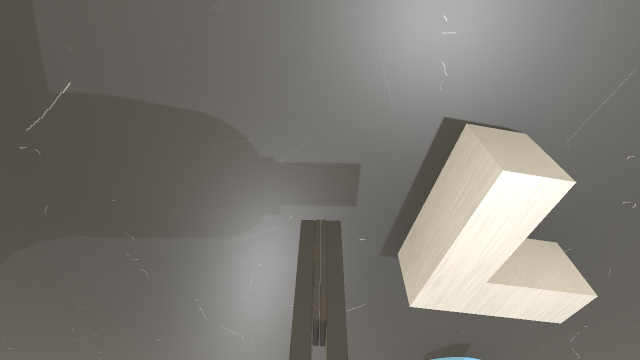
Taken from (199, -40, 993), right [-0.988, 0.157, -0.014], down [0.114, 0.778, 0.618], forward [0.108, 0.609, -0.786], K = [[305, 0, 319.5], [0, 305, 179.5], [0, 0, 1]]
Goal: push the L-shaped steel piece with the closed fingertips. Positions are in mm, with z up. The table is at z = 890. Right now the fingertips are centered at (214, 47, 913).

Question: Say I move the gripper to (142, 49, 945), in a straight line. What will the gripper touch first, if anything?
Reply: Nothing

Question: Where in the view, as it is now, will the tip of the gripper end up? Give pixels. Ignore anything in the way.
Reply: (573, 298)

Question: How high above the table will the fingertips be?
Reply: 55 mm

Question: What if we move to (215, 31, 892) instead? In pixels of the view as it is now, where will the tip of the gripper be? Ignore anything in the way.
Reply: (312, 166)

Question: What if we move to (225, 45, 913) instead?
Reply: (290, 231)

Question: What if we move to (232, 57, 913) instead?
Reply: (280, 254)
